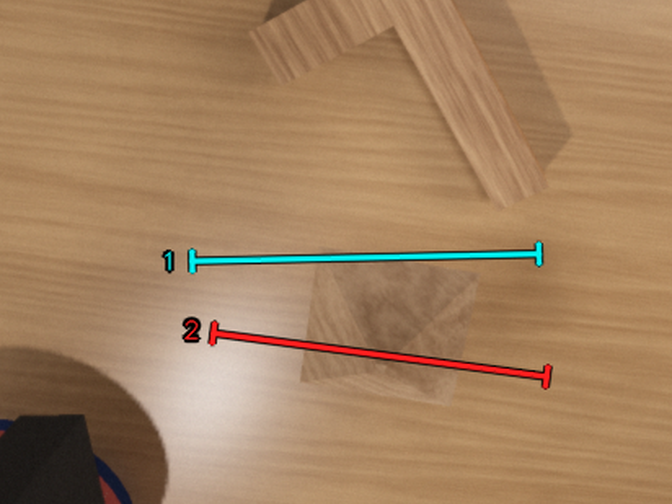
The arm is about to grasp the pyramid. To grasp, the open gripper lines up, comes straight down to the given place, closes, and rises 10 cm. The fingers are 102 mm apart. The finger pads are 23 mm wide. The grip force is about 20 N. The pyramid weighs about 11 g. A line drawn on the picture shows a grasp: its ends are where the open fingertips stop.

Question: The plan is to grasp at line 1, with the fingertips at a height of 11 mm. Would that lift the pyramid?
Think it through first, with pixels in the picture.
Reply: Open fingertips: (192, 261) and (538, 253)
Way in: clear.
Between the pads: nothing. They close 4 mm short of it.
Answer: No.
